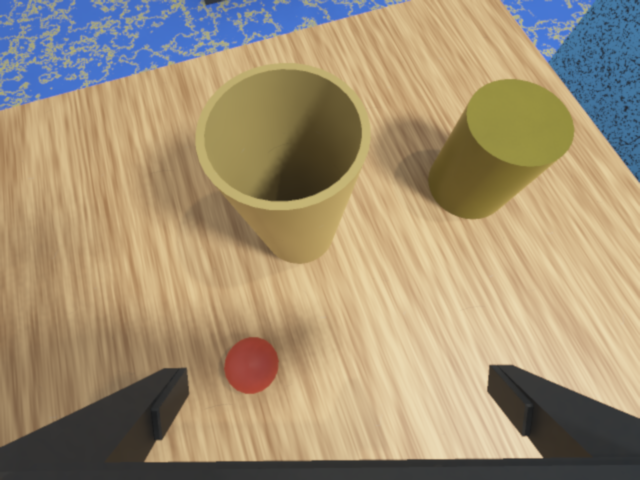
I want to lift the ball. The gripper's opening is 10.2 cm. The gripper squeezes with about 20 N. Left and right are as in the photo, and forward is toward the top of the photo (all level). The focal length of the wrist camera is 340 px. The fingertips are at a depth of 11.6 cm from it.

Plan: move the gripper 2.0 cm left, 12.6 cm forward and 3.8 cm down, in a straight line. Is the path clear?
No

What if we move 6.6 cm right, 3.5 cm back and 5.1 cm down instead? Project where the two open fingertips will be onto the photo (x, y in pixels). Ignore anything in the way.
(367, 456) and (594, 454)

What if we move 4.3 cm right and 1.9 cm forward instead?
(313, 323) and (596, 320)

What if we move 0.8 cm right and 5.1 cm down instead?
(243, 374) and (454, 372)

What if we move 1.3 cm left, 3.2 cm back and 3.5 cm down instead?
(178, 459) and (429, 456)

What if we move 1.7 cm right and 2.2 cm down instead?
(250, 377) and (503, 374)

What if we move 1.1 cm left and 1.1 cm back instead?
(150, 418) and (459, 414)

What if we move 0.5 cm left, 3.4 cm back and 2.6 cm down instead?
(189, 473) and (457, 470)

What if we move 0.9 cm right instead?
(213, 380) and (512, 377)
